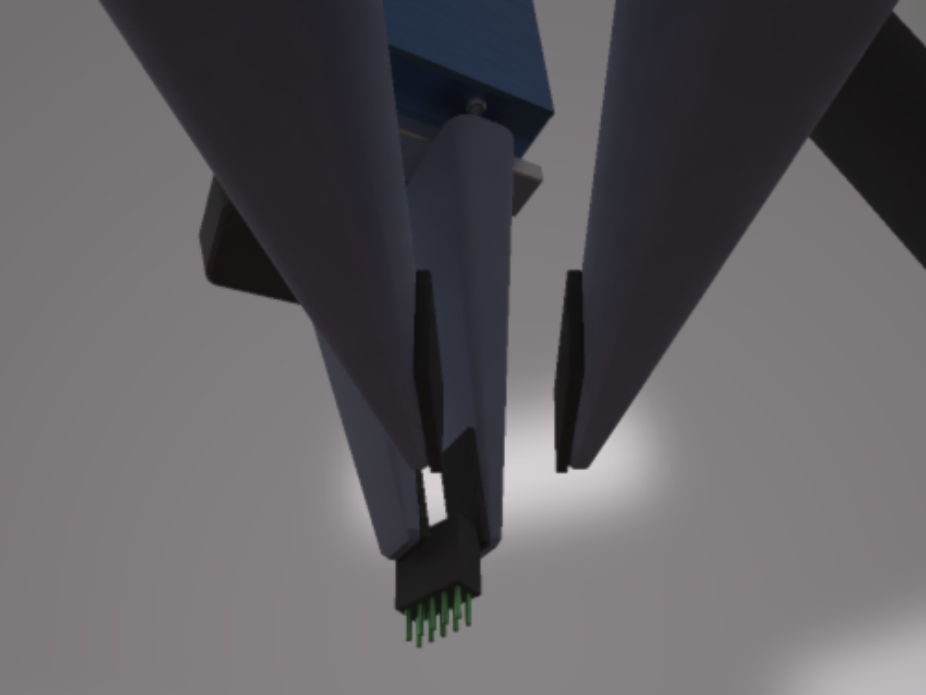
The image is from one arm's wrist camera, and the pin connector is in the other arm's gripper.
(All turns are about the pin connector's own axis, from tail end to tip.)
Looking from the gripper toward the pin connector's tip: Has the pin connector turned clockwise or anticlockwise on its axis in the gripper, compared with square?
Anticlockwise
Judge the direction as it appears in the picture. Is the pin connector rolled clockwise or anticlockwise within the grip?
Clockwise
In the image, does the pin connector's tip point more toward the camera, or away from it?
Toward
